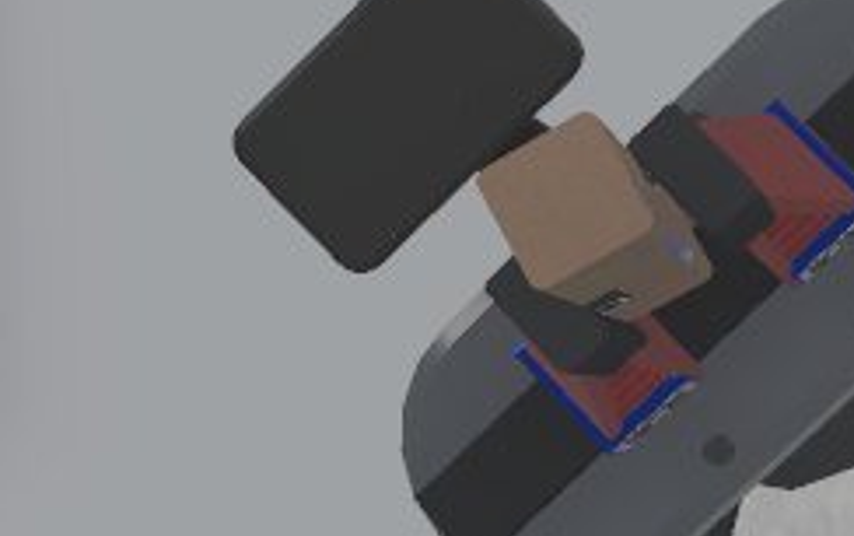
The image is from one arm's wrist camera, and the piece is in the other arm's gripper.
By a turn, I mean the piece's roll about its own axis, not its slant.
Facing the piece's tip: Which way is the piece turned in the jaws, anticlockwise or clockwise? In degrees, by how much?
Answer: 15° clockwise

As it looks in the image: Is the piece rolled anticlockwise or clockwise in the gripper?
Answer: clockwise
